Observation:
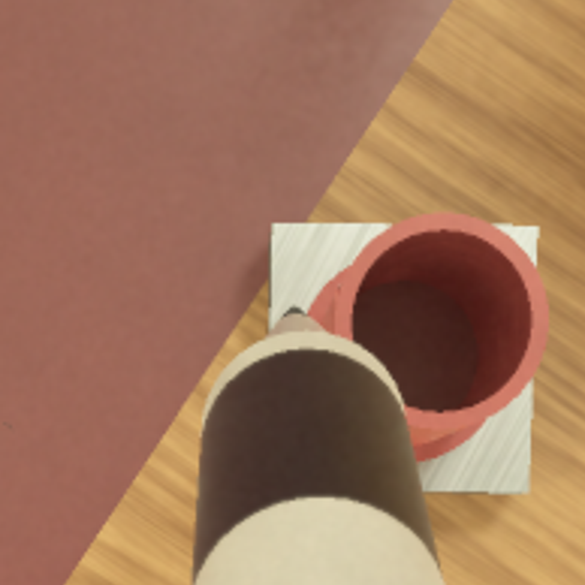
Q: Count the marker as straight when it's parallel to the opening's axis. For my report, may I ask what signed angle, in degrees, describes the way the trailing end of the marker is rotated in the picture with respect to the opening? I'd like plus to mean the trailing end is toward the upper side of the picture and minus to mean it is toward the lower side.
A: -20°

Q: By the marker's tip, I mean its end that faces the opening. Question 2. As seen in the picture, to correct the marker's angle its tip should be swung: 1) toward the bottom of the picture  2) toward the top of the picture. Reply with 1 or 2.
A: 1

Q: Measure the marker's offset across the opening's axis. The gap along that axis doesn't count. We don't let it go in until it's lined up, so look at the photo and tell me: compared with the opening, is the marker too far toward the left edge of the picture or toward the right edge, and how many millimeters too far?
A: Toward the left edge, 14.3 mm

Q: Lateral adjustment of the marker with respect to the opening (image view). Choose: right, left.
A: Right

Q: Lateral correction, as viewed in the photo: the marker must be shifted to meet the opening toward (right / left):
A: Right

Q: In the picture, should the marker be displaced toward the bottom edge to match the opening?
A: Yes

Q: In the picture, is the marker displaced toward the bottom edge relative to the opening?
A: No

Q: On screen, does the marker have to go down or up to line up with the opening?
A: Down
